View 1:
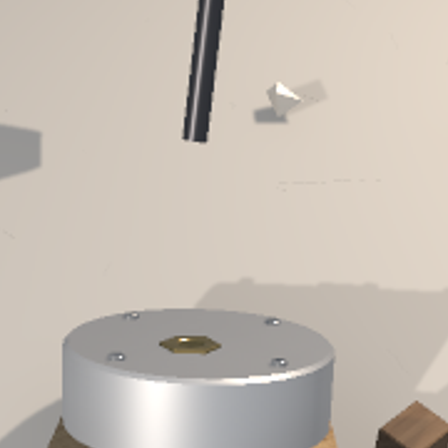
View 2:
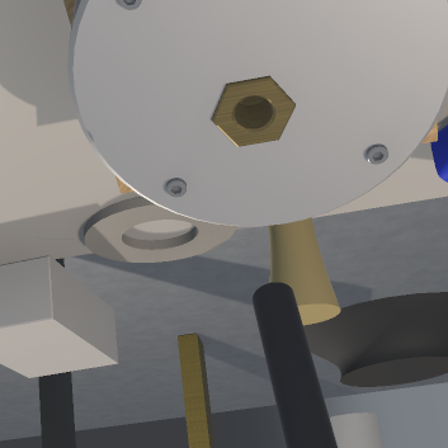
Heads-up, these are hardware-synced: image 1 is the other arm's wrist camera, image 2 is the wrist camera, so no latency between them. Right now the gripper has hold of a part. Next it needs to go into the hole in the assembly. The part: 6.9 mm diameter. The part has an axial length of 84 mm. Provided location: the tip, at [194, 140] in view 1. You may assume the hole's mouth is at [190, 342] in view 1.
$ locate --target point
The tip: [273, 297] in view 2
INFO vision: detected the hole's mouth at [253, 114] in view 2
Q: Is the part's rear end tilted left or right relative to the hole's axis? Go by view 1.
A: Right
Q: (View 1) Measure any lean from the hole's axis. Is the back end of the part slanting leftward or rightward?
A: It slants rightward.
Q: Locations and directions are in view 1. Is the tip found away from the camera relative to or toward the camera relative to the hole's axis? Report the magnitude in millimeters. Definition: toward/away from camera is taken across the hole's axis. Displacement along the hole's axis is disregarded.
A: Away, 1.5 mm
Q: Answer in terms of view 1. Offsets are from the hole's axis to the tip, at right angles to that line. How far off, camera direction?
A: 1.5 mm too far from the camera.
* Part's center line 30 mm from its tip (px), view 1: [208, 29]
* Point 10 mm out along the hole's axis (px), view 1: [191, 309]
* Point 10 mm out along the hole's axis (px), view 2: [257, 140]
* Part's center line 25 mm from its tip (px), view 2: [303, 415]
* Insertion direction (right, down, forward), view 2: [0.01, -0.67, 0.74]
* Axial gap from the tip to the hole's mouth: 57.7 mm
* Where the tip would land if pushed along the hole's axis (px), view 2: [249, 108]
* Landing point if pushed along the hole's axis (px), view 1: [188, 341]
